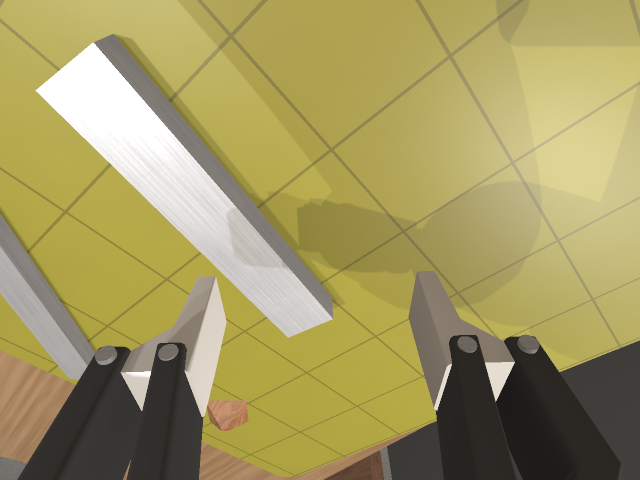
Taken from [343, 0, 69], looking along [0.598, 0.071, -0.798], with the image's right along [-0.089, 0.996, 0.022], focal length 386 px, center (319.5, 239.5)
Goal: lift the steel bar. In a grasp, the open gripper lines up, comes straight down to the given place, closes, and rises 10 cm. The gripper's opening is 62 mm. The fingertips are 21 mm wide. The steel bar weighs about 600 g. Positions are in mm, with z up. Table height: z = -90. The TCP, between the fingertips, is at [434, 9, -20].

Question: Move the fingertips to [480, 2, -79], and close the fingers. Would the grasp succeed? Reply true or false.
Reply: false

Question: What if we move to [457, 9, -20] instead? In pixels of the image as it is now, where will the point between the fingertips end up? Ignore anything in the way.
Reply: [311, 344]

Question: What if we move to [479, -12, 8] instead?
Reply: [244, 451]
